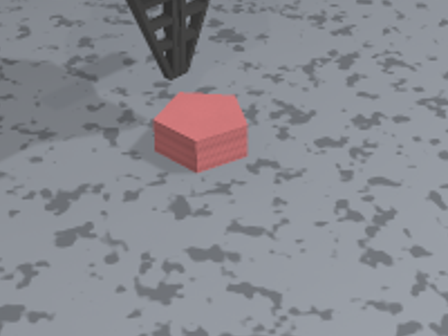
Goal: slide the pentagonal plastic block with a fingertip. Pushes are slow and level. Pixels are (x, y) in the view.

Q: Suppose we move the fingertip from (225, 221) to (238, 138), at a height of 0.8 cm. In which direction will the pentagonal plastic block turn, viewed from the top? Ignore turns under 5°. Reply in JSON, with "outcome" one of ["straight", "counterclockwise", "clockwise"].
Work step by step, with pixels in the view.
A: In the view, it goes mostly up.
The center of mass is at (202, 130).
The push's line passes right of the center of mass.
Pushing up, right of the center of mass, turns it counterclockwise.
Answer: {"outcome": "counterclockwise"}
